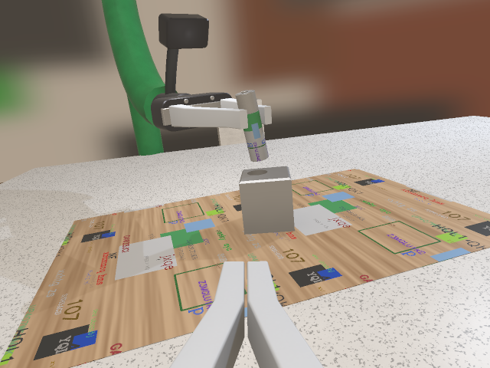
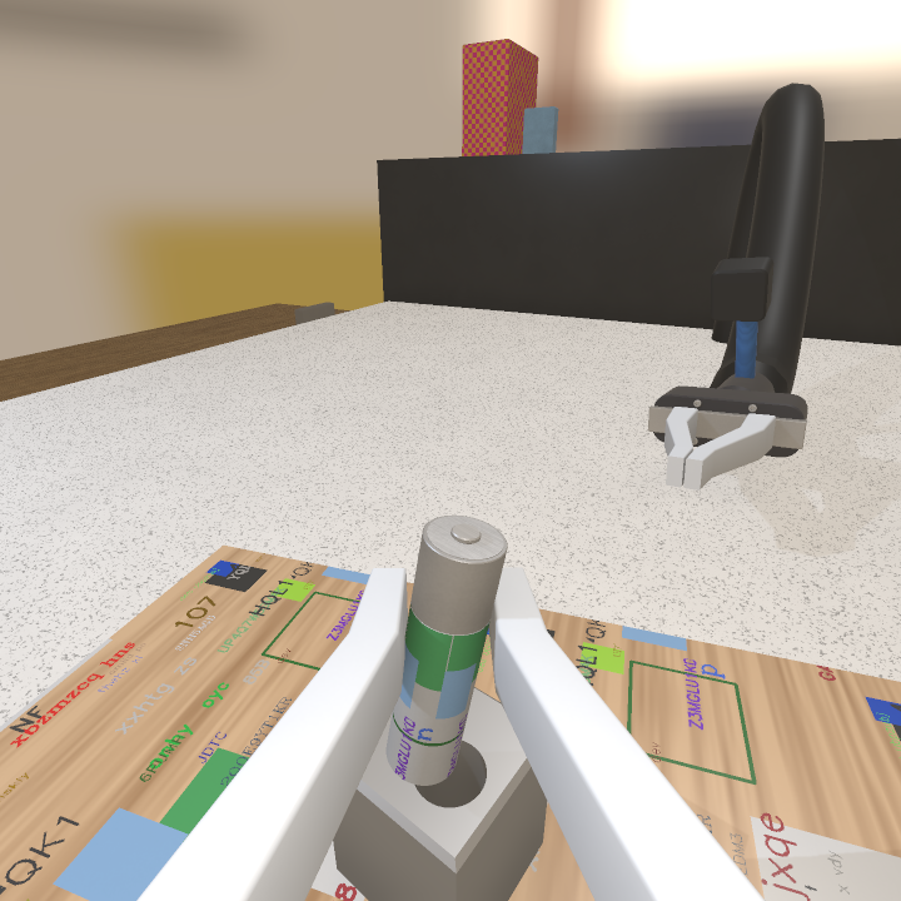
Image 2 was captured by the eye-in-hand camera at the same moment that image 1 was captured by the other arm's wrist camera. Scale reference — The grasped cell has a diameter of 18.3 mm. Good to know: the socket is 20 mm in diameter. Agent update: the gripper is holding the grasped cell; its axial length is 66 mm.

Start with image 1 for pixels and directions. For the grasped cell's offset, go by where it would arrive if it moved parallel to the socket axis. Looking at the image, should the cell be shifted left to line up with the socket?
Yes
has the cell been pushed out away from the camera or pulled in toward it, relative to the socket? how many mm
pushed out away from the camera, 7.3 mm
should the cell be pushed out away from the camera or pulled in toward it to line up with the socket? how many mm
pulled in toward the camera, 7.3 mm
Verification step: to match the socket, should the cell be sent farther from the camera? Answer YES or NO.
NO
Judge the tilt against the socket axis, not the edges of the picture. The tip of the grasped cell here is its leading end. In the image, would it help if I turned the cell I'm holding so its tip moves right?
No
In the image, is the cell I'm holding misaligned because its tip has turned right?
Yes
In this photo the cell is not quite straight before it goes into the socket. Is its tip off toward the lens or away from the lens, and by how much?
Away from the lens, 6°
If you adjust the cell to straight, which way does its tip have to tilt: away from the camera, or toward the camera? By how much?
Toward the camera, 6 degrees
